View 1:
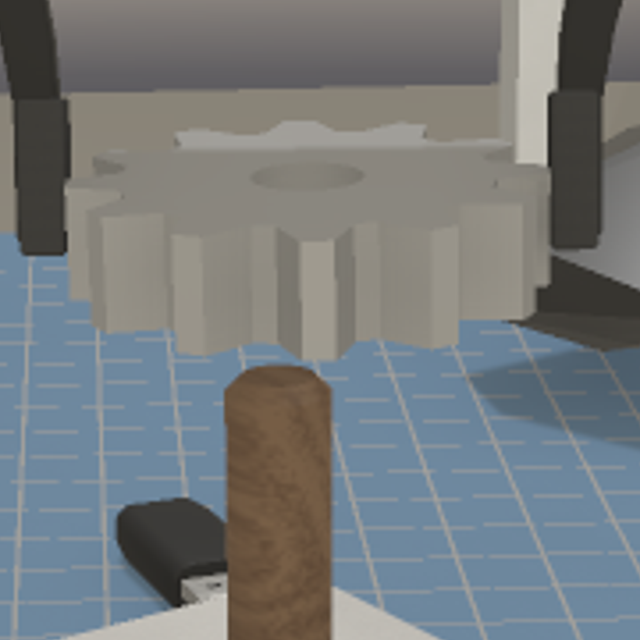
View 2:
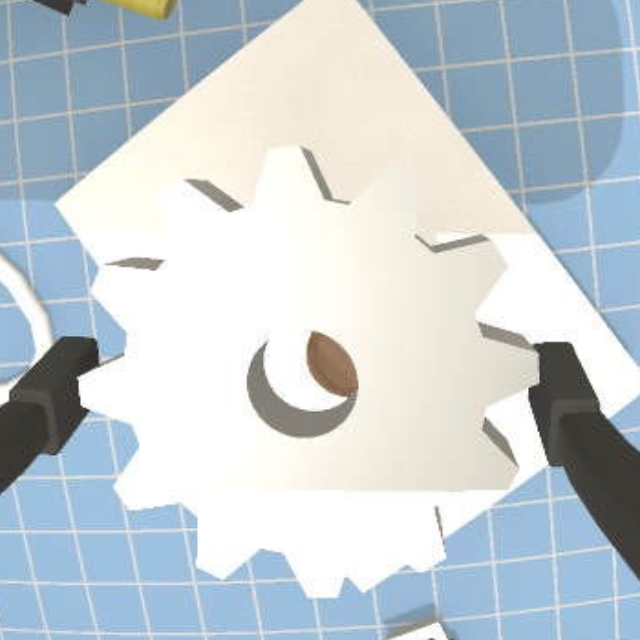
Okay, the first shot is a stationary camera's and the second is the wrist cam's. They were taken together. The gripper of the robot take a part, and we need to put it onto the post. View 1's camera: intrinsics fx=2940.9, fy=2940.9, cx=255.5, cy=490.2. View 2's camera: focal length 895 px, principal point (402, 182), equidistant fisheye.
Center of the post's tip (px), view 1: (278, 375)
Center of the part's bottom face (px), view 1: (309, 287)
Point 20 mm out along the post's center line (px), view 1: (277, 219)
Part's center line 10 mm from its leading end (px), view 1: (307, 208)
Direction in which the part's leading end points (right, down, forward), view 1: [0.03, 0.94, 0.35]
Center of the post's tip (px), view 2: (348, 358)
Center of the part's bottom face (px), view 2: (313, 362)
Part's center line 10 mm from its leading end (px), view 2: (305, 377)
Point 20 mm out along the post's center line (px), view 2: (336, 389)
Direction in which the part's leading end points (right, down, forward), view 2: [0.00, 0.01, 1.00]
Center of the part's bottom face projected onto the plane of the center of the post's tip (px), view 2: (322, 346)
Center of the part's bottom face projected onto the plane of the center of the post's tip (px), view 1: (309, 379)

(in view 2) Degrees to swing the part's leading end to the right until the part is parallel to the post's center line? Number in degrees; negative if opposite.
0.9

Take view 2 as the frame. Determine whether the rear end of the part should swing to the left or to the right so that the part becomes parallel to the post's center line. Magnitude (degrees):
Left, 0.9°

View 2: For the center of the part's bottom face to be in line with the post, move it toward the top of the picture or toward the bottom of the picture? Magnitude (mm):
Down, 1.7 mm

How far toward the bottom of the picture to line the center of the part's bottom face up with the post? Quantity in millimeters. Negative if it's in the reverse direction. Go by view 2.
1.7

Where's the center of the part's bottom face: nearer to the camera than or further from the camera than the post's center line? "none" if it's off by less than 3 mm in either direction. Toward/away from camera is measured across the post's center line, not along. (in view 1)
none

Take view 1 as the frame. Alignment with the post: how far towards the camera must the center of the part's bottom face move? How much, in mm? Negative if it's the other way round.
-1.9
